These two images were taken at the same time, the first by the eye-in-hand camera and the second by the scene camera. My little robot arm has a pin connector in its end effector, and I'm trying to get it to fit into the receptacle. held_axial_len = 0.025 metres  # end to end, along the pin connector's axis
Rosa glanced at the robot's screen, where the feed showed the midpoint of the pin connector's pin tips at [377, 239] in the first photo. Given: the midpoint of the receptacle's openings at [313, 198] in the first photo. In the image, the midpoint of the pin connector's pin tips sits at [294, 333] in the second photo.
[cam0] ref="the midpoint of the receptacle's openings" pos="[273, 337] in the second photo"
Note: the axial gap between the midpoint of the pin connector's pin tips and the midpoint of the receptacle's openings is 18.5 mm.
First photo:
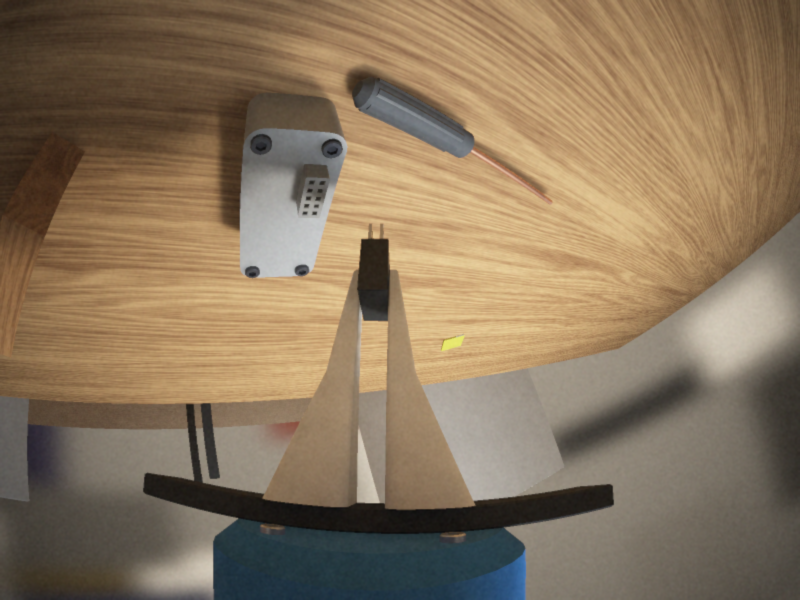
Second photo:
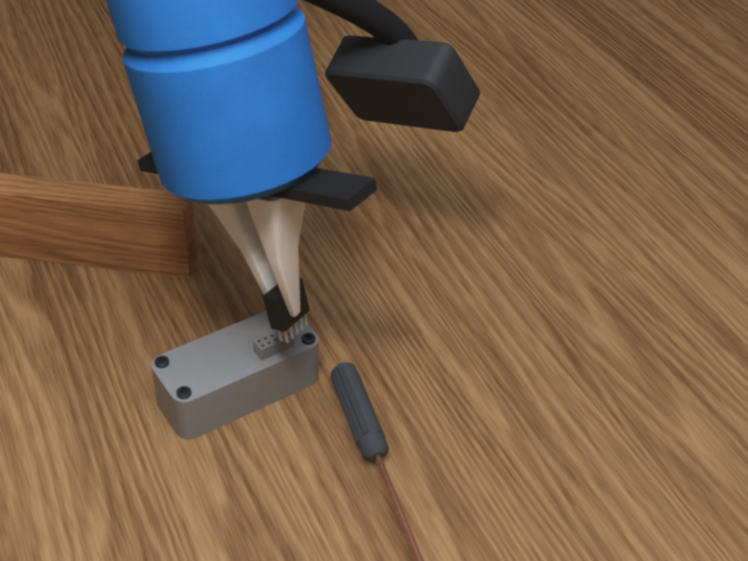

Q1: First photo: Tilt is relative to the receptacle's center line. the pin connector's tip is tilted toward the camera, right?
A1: no
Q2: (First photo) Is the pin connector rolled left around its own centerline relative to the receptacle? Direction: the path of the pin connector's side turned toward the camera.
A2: Yes
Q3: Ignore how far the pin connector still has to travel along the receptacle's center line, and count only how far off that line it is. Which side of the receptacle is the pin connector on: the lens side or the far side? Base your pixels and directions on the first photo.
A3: the far side
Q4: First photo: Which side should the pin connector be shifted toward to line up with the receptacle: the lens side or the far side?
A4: the lens side
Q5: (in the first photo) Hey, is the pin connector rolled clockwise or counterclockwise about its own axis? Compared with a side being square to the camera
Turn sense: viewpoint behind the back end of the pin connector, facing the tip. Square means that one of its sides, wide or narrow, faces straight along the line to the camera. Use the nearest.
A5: Counterclockwise
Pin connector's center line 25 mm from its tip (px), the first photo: [374, 306]
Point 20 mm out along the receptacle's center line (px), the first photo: [321, 242]
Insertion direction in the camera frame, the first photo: [-0.27, -0.85, 0.46]
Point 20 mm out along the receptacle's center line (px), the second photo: [272, 306]
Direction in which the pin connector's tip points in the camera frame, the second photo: [0.18, 0.84, 0.52]
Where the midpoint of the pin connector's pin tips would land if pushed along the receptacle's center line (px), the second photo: [294, 361]
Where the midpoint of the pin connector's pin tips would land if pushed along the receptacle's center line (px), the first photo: [365, 200]
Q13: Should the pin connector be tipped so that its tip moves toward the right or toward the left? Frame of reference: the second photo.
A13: Its tip should move toward the left.
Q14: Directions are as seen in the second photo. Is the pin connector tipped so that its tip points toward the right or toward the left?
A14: Its tip points toward the right.
